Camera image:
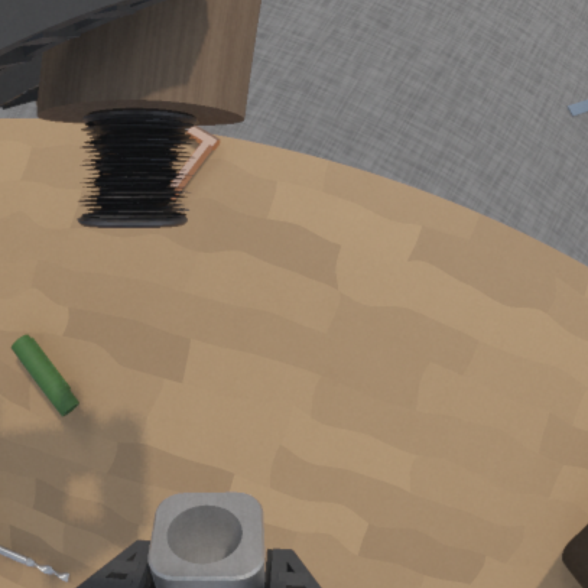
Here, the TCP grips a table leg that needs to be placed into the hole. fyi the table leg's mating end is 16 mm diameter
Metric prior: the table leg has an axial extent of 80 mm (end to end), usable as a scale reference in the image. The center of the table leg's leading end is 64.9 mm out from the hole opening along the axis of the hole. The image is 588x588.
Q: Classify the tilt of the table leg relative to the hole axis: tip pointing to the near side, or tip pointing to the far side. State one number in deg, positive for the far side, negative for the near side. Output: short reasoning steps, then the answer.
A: If it were straight, the table leg would be seen about 78° from end-on
It's seen about 85° from end-on
Its tail end leans 85 - 78 = 7° to the far side, so its tip points to the near side
=> -7
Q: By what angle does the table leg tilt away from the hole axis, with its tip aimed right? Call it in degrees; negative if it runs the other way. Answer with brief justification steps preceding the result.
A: Tip at x=132, y=223
20 mm back along its center line: x=144, y=85
If it were straight, that would be at x=122, y=84
The difference has a component of 20.9 px right
At about 7.71 px/mm, that's 20.9 / 7.71 = 2.7 mm
Its tail end leans asin(2.7 / 20) = 8° that way, so its tip points left
=> -8
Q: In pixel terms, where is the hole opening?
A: x=204, y=533
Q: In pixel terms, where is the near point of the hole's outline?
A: x=210, y=563
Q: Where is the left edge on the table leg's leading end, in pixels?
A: x=81, y=224
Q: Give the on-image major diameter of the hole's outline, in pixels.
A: 76 px
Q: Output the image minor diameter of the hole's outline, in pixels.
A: 58 px
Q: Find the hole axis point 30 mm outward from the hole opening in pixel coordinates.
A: x=190, y=421
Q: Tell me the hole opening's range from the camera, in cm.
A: 10.4 cm
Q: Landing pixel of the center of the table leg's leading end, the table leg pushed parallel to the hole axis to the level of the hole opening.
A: x=178, y=532
